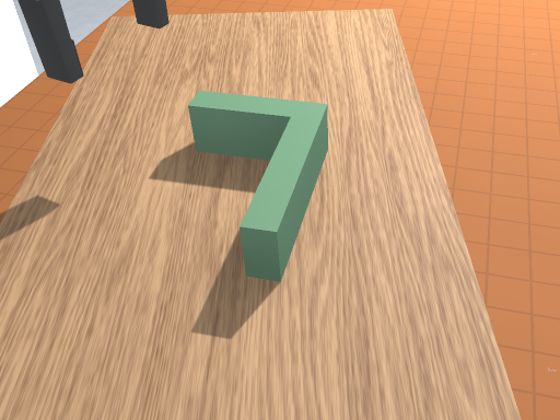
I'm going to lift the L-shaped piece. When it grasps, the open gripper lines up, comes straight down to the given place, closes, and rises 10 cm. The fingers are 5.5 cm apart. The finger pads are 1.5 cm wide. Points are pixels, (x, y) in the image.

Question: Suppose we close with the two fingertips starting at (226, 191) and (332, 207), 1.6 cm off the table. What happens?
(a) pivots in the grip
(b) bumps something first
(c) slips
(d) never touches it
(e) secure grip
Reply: e
